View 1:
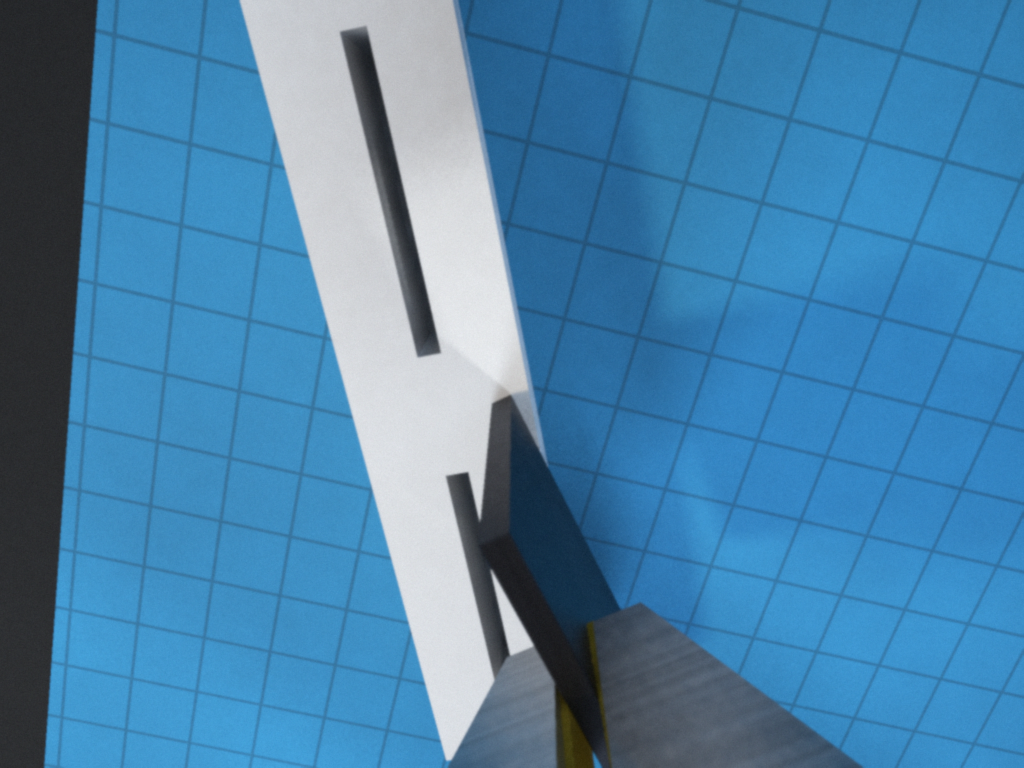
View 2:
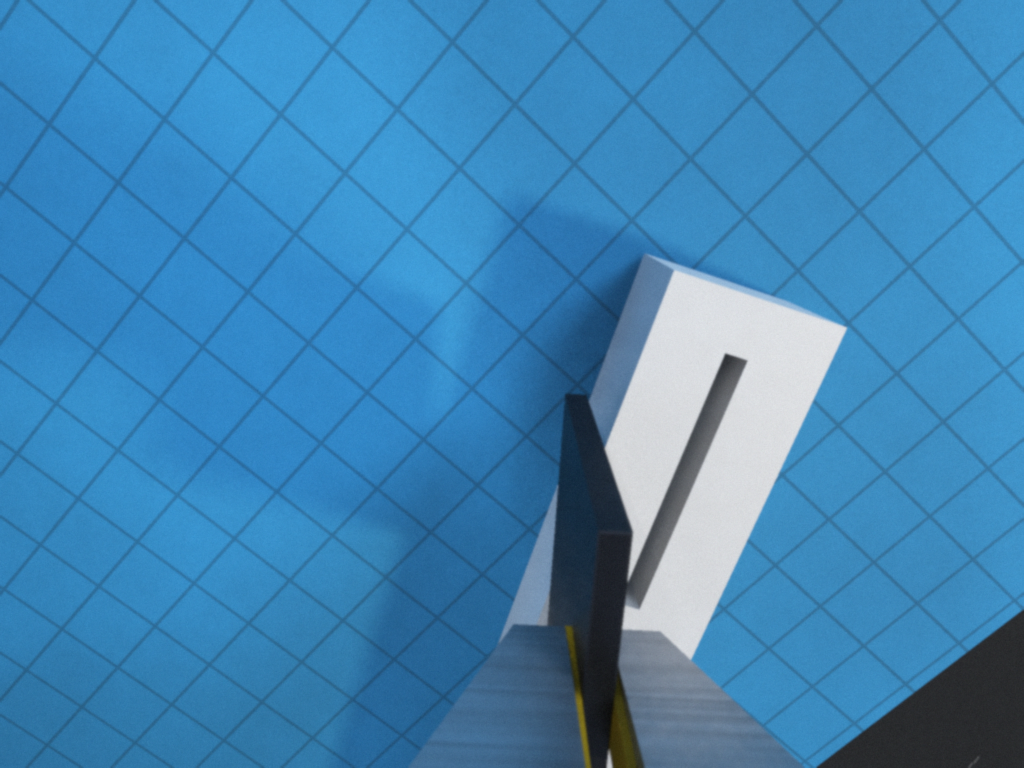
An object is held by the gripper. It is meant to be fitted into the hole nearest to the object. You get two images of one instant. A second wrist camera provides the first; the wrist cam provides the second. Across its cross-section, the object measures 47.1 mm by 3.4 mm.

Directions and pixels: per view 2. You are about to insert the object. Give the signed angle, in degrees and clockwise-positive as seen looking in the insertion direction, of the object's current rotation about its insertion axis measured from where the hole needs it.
-15°

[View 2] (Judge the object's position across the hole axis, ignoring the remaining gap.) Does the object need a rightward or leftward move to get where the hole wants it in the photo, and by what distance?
Rightward, 20.2 mm
